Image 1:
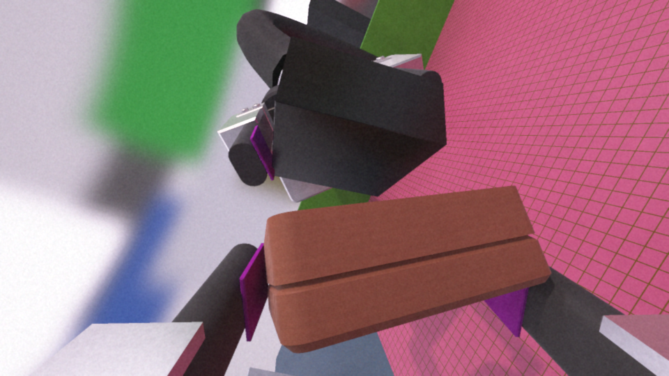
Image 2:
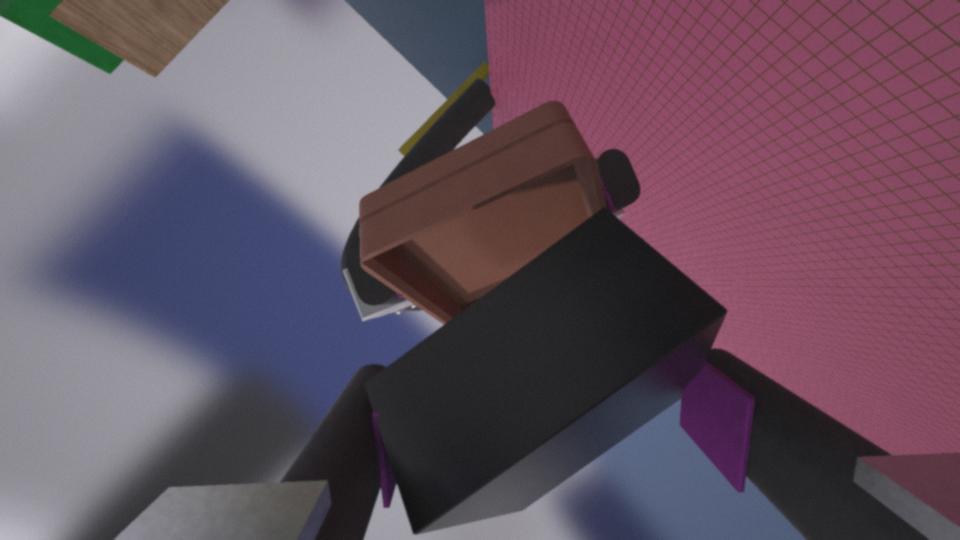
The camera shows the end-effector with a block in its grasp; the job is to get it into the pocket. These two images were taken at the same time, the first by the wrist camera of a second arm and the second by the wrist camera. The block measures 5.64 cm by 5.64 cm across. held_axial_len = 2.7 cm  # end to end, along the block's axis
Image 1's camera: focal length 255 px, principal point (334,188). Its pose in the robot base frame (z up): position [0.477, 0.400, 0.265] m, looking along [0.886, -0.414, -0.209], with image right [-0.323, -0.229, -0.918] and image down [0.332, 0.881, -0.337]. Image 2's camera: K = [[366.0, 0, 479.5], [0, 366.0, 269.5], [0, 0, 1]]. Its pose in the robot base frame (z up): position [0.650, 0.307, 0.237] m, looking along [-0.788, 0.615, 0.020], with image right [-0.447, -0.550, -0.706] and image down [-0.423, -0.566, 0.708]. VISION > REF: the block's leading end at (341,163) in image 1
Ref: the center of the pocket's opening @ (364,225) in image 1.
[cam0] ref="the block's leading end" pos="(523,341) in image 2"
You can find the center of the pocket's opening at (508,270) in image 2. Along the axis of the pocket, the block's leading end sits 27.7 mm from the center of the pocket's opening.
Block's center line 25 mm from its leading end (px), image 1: (347,113)
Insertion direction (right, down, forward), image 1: [0.18, 0.94, -0.29]
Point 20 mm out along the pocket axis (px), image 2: (525,327)
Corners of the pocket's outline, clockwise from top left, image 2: (372,263), (582,166), (609,276), (465,331)
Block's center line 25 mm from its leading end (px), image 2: (587,433)
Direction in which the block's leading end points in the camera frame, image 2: [-0.46, -0.66, 0.60]
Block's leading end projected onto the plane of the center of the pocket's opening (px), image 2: (498,254)
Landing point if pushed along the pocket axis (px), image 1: (355,230)
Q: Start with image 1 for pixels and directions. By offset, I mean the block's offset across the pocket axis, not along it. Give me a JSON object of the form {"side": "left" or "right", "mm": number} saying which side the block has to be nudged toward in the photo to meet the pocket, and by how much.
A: {"side": "right", "mm": 3.3}
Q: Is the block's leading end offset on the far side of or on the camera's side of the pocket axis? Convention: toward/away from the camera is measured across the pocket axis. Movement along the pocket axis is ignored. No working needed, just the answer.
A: Far side
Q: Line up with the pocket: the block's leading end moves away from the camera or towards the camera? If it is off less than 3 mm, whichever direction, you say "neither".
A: Towards
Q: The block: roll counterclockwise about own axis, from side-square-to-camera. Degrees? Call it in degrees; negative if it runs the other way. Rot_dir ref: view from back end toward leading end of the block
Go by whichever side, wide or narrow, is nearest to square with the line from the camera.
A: 13
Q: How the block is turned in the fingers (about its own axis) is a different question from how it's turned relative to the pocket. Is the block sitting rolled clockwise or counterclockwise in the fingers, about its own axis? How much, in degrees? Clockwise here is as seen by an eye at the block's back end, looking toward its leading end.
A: Counterclockwise, 23°
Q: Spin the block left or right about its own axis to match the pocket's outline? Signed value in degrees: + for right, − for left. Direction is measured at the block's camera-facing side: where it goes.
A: 1
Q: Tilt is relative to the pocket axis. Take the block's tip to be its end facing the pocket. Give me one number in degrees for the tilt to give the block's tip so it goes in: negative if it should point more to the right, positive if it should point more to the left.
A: -16°
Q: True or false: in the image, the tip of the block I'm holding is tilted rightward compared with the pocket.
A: False
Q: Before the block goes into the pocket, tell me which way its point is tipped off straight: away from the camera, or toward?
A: Toward
